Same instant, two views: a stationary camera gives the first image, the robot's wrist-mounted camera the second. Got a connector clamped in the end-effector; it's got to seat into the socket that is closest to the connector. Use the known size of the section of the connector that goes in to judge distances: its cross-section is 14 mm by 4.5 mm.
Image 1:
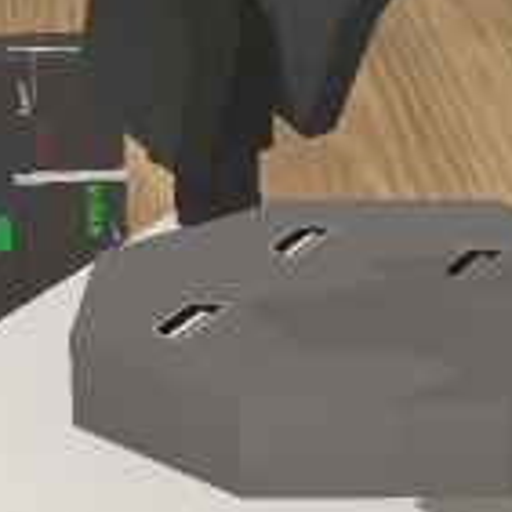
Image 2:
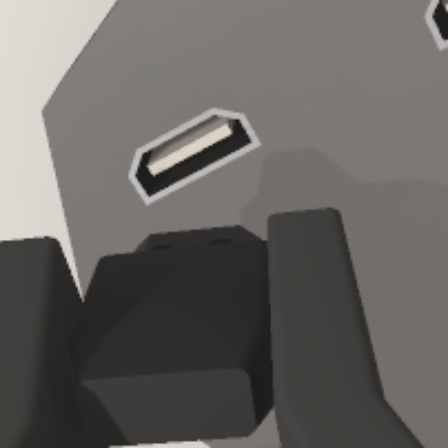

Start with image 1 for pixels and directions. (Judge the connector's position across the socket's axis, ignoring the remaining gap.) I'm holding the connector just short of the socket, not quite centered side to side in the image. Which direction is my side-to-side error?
Rightward.

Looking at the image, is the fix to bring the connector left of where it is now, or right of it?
The fix is to bring it left.

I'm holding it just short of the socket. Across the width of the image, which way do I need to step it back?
To the left.

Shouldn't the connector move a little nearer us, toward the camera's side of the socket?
No
